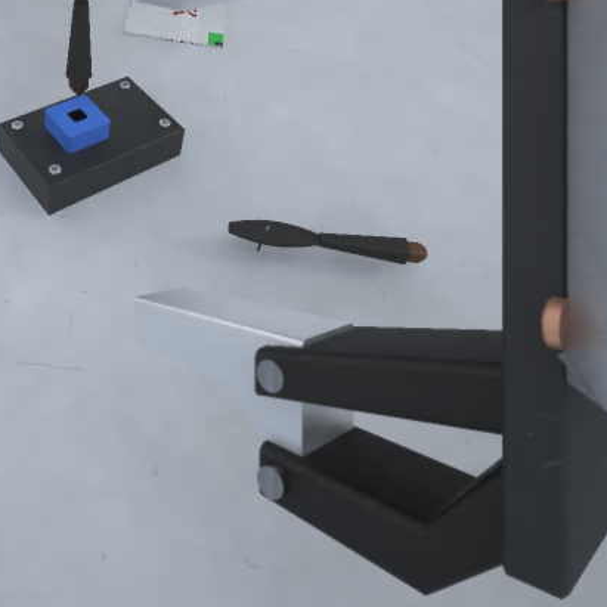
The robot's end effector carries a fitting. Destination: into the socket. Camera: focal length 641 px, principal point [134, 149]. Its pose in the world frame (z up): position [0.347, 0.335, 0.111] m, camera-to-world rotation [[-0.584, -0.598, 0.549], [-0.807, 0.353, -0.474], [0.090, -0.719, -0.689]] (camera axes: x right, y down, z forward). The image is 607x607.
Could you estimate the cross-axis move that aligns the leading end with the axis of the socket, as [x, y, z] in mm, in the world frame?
[-0.1, 0.0, 0.0]

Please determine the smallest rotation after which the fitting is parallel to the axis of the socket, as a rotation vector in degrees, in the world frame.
[0, 0, 0]

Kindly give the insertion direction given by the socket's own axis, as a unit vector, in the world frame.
[0.00, 0.00, -1.00]
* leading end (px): [78, 91]
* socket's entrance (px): [77, 115]
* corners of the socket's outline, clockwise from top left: [66, 113], [80, 108], [88, 117], [75, 122]
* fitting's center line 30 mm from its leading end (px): [80, 14]
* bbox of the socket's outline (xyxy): [66, 108, 88, 122]
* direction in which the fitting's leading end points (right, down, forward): [-0.09, 0.72, 0.69]
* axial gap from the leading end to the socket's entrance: 10.6 mm
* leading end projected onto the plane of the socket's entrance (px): [77, 115]
